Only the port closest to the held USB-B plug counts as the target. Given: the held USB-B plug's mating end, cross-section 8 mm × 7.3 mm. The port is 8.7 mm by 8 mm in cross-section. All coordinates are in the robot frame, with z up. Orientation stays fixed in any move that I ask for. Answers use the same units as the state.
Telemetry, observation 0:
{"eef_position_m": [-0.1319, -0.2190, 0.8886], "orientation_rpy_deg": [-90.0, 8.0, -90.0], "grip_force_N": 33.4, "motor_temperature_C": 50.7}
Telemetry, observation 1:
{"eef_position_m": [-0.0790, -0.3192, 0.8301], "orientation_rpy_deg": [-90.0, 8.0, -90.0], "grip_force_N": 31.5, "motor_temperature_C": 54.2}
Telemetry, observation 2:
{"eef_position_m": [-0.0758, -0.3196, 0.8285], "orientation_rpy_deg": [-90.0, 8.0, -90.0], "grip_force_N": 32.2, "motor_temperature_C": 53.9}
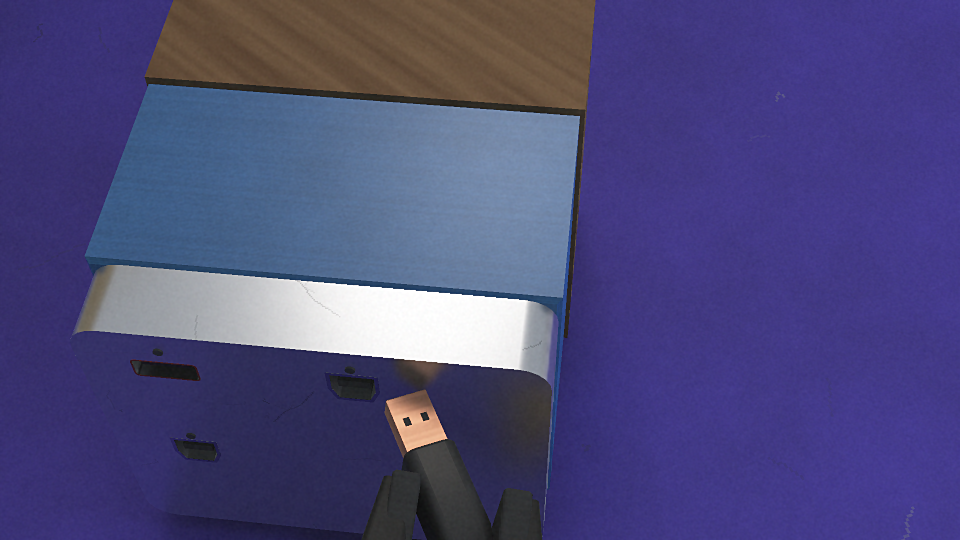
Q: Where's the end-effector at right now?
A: [-0.0758, -0.3196, 0.8285]

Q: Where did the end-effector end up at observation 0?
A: [-0.1319, -0.2190, 0.8886]
